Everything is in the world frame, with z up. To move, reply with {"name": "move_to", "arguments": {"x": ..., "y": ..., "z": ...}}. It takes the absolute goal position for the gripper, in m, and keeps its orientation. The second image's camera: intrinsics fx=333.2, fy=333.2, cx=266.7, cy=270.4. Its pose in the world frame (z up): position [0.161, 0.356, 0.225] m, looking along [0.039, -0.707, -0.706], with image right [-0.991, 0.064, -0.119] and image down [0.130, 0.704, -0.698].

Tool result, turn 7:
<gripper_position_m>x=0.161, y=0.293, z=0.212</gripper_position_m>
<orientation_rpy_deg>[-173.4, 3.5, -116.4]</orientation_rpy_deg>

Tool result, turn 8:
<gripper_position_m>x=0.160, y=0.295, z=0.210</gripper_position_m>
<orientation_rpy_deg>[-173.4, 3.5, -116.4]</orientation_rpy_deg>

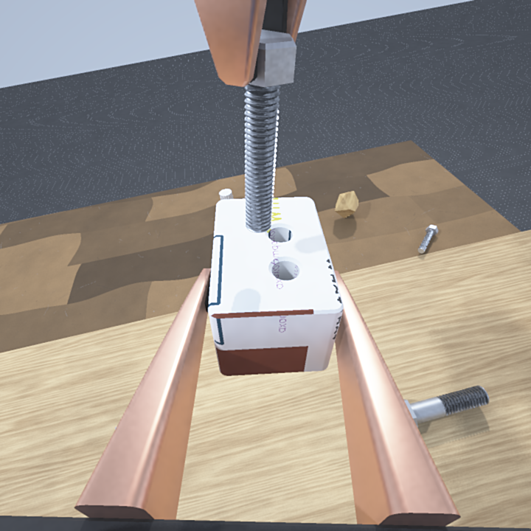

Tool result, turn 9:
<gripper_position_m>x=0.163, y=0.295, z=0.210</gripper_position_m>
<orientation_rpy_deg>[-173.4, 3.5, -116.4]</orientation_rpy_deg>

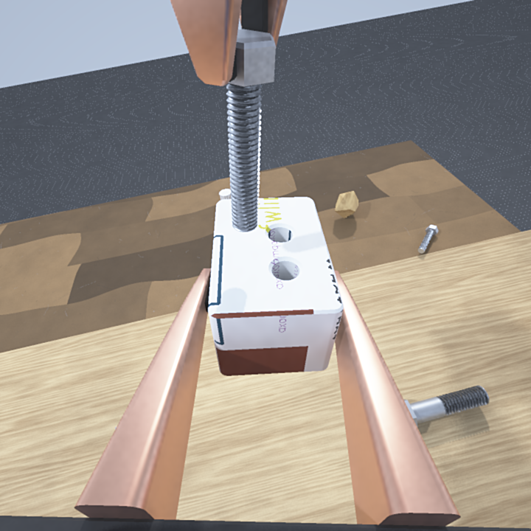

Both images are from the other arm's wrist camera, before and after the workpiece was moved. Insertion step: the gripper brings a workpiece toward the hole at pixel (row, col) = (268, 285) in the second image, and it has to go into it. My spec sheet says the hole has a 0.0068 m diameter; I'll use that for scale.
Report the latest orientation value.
[-173.4, 3.5, -116.4]
